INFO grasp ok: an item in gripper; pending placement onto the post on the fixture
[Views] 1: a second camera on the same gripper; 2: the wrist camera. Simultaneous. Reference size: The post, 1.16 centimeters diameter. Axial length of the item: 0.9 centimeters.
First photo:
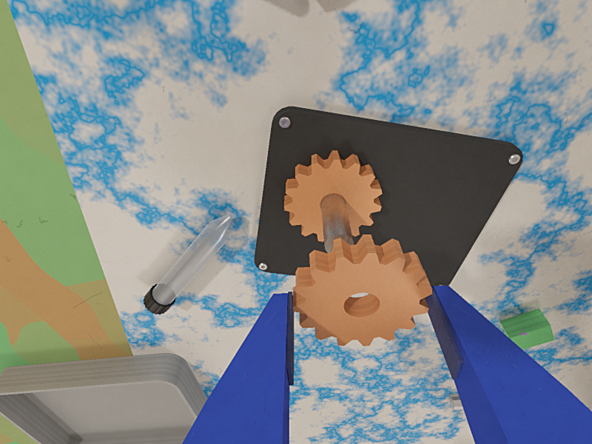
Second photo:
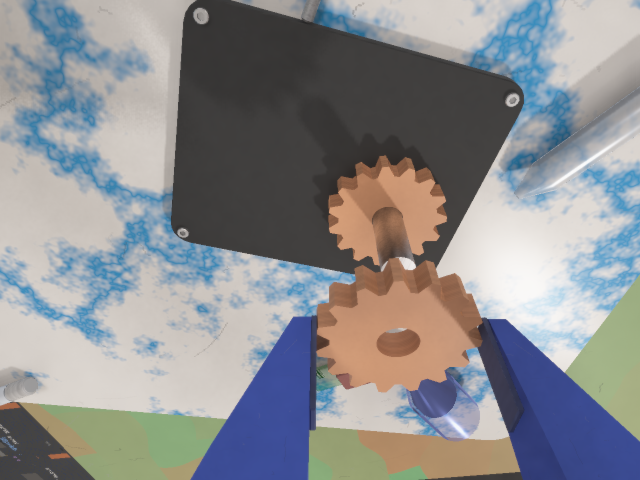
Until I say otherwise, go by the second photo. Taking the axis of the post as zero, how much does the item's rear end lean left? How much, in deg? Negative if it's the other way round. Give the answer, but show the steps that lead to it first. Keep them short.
Leading end at [394, 318]
10 mm back along its center line: [398, 346]
If it were straight, that would be at [398, 346]
The difference has a component of 0.1 px left
At about 3.74 px/mm, that's 0.1 / 3.74 = 0.0 mm
Its rear end leans asin(0.0 / 10) = 0° that way
So: 0
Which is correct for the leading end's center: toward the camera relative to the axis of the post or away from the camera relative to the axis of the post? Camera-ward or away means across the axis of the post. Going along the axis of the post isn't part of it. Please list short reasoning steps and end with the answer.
The second photo: leading end at [394, 318], post at [398, 270]
The first photo: leading end at [357, 285], post at [339, 245]
Let g be the gap along the axis, d the offset away from the second photo's camera, and s the offset to the right in the second photo
s ≈ -4.2 mm
In the second photo it looks 13.3 mm out along the axis: 0.67 g + 0.75 d + 0.02 s = 13.3
In the first photo it looks 14.7 mm out along the axis: 0.65 g - 0.75 d + 0.11 s = 14.7
Solving: g = 21.6 mm, d = -1.5 mm
So: Toward
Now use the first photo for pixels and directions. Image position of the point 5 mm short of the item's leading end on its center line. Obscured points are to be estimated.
[360, 296]
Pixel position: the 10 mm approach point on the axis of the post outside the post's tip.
[341, 262]
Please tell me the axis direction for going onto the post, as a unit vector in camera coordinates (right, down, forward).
[0.00, -0.60, 0.80]
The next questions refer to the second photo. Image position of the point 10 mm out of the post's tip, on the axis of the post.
[403, 292]
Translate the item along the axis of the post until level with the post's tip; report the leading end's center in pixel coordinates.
[385, 269]
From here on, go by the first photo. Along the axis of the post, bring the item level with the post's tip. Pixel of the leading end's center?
[350, 245]
